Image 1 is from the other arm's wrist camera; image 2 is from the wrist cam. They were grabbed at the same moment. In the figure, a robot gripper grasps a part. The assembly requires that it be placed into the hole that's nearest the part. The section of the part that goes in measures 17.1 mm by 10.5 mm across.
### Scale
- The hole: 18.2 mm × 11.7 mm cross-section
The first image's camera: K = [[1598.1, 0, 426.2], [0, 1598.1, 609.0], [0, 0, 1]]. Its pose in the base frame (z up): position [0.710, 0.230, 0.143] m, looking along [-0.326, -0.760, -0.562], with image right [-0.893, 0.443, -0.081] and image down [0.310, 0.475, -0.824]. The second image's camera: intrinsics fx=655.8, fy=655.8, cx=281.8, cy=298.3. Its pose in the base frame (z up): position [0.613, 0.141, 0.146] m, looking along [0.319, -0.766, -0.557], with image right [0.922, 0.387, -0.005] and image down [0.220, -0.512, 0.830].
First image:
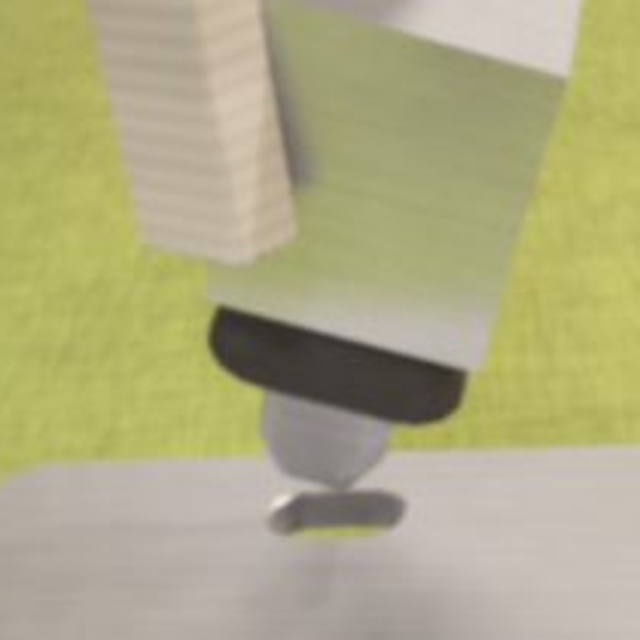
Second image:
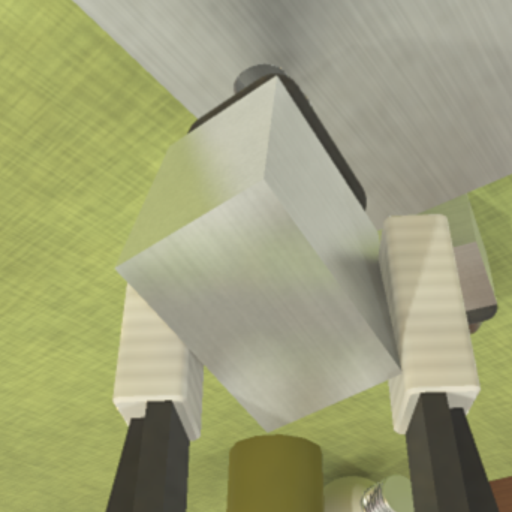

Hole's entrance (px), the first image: (335, 512)
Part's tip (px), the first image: (316, 465)
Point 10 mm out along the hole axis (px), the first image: (327, 447)
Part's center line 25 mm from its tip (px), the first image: (350, 313)
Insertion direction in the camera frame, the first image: [0.08, 0.82, 0.56]
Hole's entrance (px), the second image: (273, 100)
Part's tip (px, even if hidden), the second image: (282, 128)
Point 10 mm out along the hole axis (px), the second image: (273, 132)
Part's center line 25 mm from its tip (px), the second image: (278, 179)
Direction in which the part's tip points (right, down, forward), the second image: [0.03, -0.57, 0.82]
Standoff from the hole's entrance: 8.1 mm
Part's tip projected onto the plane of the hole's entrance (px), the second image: (282, 102)
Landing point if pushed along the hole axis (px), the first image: (323, 517)
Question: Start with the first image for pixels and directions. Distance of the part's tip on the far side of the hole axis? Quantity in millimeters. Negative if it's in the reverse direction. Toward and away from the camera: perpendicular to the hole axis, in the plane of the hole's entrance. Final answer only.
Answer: -0.9
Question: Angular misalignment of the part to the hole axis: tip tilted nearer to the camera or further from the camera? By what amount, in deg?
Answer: 14.8° further
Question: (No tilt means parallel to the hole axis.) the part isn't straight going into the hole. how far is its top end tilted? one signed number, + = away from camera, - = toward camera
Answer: -14.8°
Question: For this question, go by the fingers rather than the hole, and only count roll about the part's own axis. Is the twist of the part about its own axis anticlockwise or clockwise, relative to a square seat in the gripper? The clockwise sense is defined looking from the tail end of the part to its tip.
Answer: Anticlockwise
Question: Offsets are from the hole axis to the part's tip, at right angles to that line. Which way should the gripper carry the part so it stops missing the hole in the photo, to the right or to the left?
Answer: It should carry it to the right.
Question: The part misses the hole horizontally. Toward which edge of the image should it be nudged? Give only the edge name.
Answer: right
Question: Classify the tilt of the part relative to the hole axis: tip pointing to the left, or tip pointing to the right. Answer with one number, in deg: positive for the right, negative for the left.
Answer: -15.2
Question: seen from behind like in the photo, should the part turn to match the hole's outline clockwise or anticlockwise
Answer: anticlockwise
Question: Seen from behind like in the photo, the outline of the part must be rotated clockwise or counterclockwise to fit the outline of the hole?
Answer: counterclockwise
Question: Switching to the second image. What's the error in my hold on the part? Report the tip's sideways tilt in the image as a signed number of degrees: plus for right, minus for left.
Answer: 1.9°
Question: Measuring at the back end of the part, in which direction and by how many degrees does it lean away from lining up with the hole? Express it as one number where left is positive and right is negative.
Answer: +1.9°
